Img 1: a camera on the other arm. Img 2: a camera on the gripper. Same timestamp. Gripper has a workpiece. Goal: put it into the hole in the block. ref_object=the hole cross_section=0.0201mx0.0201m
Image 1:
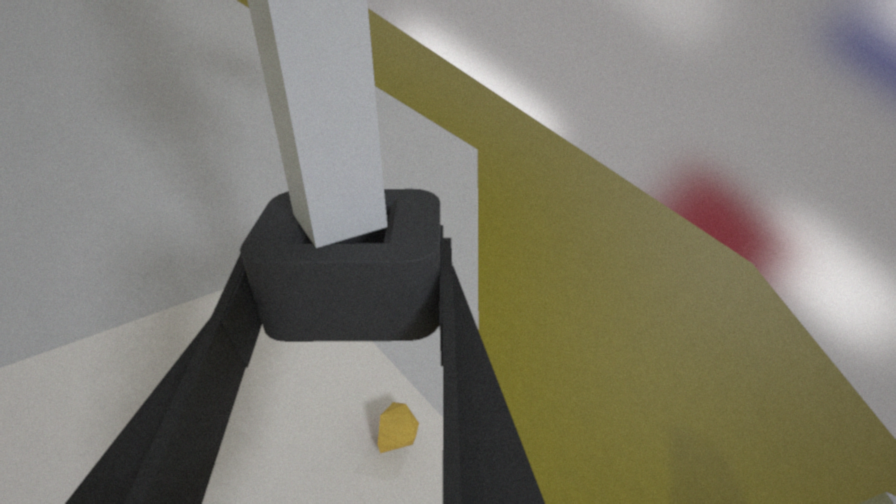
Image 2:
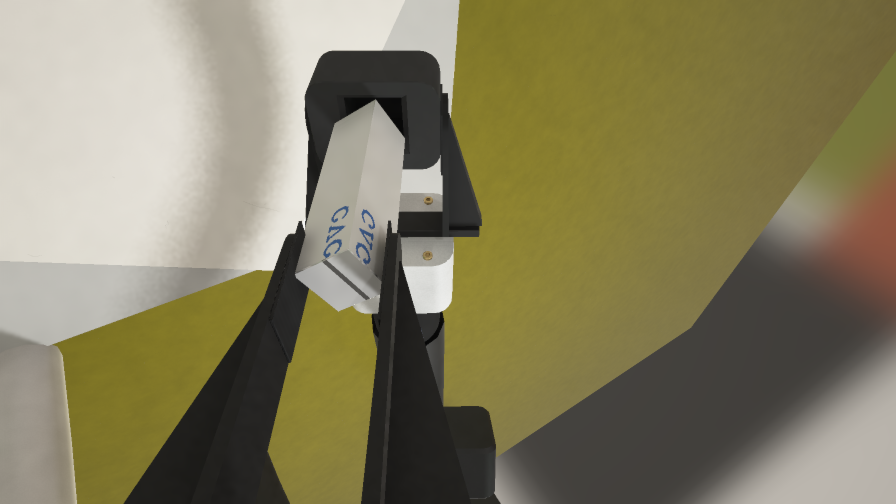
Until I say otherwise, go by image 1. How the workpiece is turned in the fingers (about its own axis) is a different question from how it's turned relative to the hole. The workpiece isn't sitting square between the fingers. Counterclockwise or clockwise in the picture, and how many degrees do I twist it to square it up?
Clockwise, 31°
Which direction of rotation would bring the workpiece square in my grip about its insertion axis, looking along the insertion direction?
Clockwise
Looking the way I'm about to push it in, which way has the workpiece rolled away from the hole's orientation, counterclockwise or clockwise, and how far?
Counterclockwise, 31°.
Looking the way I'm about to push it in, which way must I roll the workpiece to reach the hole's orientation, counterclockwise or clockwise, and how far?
Clockwise, 31°.
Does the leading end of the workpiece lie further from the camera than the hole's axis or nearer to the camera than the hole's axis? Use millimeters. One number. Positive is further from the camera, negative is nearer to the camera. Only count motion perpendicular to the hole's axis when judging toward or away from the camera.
-1.3
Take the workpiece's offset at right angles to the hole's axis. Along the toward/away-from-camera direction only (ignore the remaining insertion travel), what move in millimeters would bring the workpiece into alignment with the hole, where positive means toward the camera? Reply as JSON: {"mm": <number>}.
{"mm": -1.3}
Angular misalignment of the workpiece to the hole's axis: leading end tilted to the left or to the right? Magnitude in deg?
0°
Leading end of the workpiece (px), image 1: (339, 221)
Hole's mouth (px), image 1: (348, 218)
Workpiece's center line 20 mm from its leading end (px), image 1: (328, 146)
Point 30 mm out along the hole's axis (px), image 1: (331, 101)
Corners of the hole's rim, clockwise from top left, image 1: (317, 199), (390, 199), (382, 239), (299, 239)
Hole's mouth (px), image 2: (374, 126)
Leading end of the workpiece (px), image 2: (370, 130)
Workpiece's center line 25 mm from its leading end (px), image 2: (363, 171)
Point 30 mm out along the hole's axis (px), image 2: (366, 176)
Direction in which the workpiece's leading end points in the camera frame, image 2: [-0.02, -0.72, 0.69]
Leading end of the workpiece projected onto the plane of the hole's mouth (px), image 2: (370, 130)
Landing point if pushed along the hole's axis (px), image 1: (339, 221)
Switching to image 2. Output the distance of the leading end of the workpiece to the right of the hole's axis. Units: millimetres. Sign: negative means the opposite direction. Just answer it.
-1.3
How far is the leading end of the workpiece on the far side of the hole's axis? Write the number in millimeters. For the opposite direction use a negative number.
2.2
